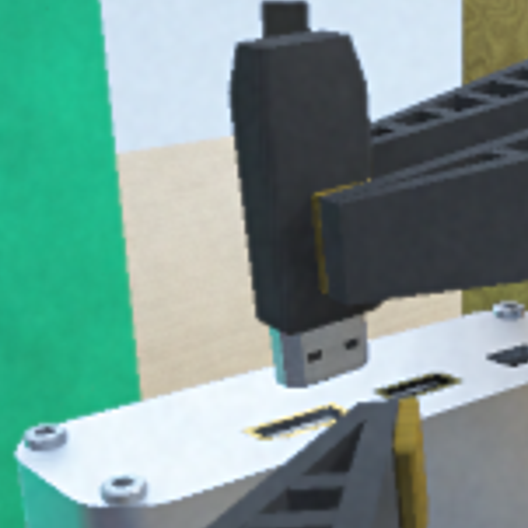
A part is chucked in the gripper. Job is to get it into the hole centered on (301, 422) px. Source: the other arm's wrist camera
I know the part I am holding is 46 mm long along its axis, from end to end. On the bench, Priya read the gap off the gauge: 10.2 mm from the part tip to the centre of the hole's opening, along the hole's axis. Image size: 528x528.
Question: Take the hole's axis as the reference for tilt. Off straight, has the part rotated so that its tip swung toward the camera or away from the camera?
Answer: Away from the camera

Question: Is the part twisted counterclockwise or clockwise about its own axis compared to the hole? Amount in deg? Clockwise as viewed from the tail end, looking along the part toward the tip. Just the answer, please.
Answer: clockwise, 3°

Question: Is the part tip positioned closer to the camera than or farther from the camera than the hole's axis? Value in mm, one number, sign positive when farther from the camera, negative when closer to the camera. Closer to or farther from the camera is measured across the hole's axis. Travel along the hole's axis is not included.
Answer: -7.2

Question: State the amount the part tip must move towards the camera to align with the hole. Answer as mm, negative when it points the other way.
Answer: -7.2

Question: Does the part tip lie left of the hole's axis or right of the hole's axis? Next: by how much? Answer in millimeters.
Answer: right, 4.0 mm

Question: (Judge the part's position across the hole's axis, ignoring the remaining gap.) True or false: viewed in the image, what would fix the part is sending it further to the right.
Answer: False

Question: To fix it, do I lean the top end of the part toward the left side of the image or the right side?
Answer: Right side
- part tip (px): [327, 373]
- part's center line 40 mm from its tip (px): [298, 84]
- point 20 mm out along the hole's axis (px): [294, 293]
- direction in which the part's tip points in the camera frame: [0.04, 0.91, 0.42]
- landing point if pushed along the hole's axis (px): [329, 440]
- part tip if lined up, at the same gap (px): [297, 358]
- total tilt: 5°
